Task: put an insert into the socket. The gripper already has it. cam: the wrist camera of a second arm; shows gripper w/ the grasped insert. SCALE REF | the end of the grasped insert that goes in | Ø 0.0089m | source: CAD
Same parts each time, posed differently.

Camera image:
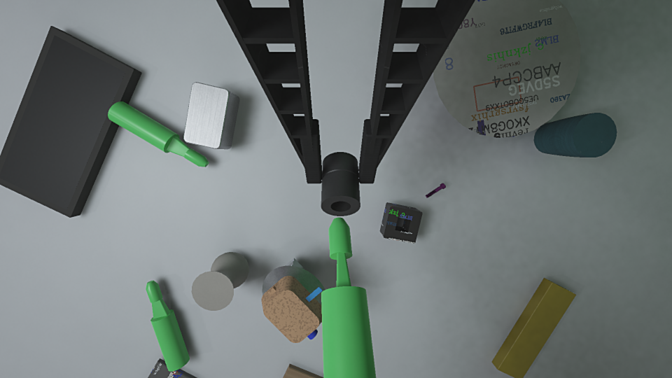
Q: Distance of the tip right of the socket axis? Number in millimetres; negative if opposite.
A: -1

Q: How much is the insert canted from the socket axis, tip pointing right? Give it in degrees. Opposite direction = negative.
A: -3

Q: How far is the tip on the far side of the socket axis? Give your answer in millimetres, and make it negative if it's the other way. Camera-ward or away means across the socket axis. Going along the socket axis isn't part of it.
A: -4
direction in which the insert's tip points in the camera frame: [-0.06, -0.83, 0.55]
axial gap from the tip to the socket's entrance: 9 mm

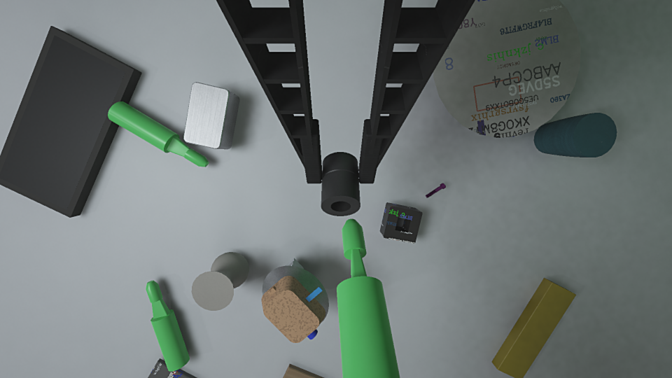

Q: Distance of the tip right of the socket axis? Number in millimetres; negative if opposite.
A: +4

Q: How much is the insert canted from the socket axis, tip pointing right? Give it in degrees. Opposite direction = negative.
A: -4

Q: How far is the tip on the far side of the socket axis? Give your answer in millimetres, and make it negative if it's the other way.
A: -1
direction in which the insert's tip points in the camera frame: [-0.06, -0.71, 0.70]
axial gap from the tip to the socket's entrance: 9 mm

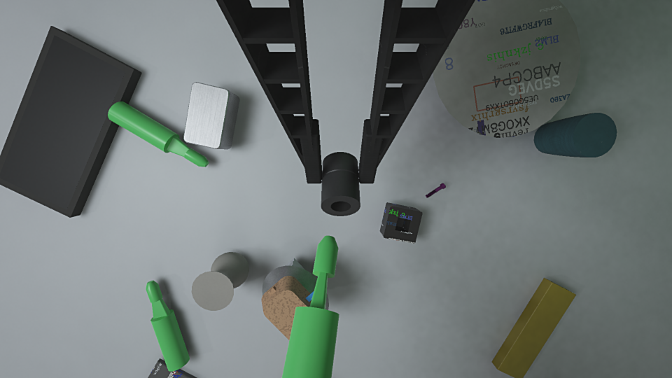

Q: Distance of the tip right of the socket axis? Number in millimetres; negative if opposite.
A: -5

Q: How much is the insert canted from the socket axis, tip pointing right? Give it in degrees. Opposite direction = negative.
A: +8

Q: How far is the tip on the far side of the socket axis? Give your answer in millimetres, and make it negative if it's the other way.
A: +2
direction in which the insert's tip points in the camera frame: [0.14, -0.84, 0.52]
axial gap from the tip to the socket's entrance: 15 mm

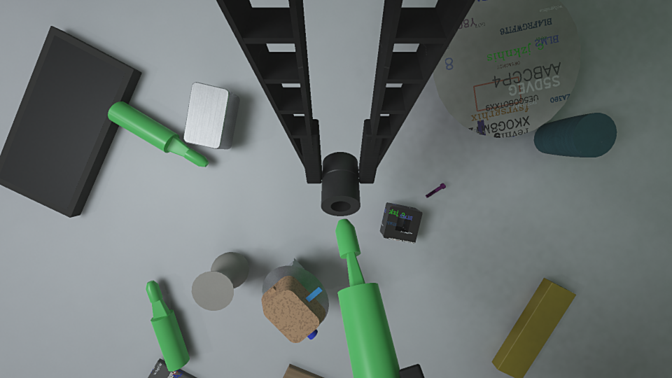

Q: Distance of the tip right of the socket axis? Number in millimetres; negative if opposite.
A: +1

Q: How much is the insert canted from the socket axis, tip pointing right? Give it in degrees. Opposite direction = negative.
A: -11

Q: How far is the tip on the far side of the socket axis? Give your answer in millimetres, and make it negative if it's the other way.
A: +3
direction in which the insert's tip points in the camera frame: [-0.19, -0.85, 0.49]
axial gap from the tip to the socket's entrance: 6 mm

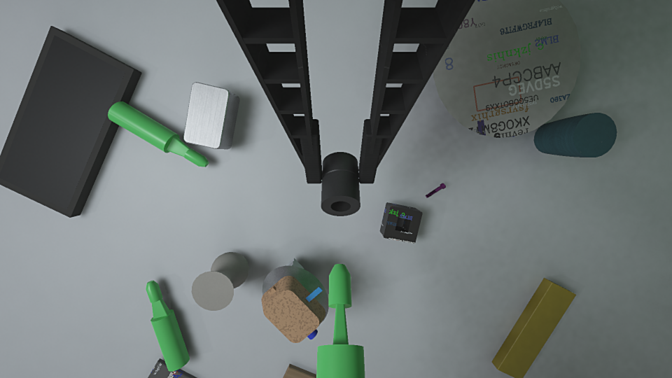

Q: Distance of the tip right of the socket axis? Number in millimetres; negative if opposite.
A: -1

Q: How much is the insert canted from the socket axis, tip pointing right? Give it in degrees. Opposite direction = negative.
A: 0

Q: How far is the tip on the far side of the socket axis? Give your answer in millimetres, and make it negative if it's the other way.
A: +5
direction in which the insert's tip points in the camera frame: [0.00, -0.82, 0.57]
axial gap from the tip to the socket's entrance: 26 mm

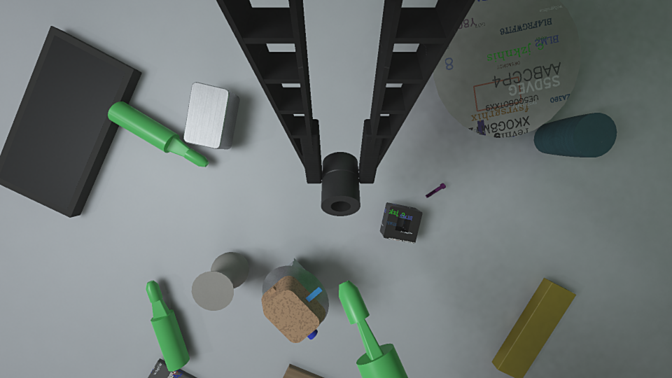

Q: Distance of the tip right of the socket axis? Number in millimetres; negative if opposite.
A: +1

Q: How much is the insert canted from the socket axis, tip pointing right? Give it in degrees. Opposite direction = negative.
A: -24

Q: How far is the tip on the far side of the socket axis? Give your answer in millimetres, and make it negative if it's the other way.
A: +12
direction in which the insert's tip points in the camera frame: [-0.41, -0.87, 0.28]
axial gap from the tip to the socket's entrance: 30 mm
